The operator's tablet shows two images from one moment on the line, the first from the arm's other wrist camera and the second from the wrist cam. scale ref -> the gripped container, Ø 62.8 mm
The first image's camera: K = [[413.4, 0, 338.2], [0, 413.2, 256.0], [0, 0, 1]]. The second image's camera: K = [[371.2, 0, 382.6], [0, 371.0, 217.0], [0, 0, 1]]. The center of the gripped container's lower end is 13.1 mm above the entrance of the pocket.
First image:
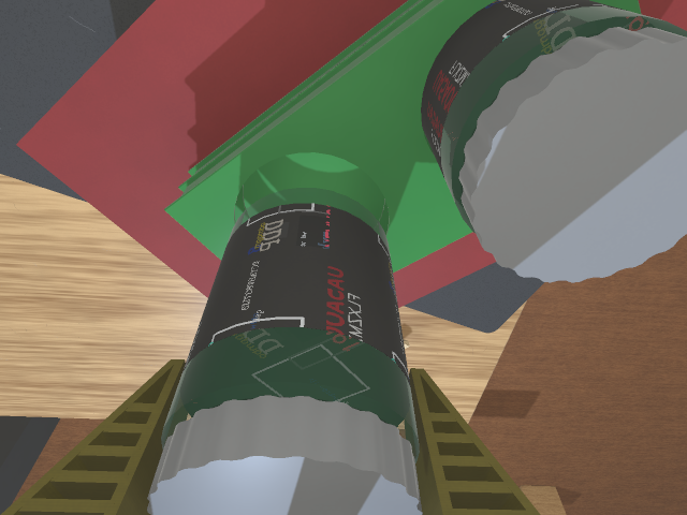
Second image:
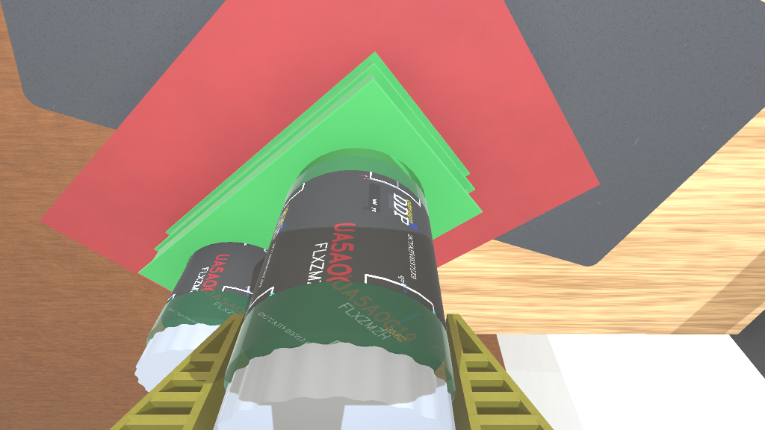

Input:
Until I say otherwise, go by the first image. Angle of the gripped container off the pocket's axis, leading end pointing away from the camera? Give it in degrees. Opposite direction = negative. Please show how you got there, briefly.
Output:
If it were straight, the gripped container would be seen about 38° from end-on
It's seen about 39° from end-on
Its tail end leans 39 - 38 = 1° away from the camera, so its leading end points towards the camera
Final answer: -1
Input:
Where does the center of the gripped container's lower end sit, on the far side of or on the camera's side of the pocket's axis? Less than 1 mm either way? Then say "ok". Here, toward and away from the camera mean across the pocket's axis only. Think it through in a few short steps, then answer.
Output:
The first image: leading end at [309, 254], pocket at [311, 225]
The second image: leading end at [357, 216], pocket at [358, 207]
Let g be the gap along the axis, d the offset away from the first image's camera, and s the offset to the right in the first image
s ≈ 0.2 mm
In the first image it looks 11.7 mm out along the axis: 0.56 g + 0.83 d = 11.7
In the second image it looks 4.0 mm out along the axis: 0.62 g - 0.78 d + 0.04 s = 4.0
Solving: g = 13.1 mm, d = 5.3 mm
Final answer: Far side
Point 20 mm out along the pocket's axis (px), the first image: [309, 254]
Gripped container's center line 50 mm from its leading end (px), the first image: [300, 356]
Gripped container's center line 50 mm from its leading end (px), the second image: [349, 307]
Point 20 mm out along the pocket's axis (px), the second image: [356, 235]
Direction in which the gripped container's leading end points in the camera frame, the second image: [0.00, -0.63, 0.78]
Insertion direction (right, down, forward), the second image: [0.00, -0.64, 0.77]
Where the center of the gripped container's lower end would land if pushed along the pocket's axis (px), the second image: [358, 198]
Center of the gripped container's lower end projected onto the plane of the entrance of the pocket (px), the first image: [311, 235]
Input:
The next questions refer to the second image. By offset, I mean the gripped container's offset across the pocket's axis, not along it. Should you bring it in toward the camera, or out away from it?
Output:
Out away from it
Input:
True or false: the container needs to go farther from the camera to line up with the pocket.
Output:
True
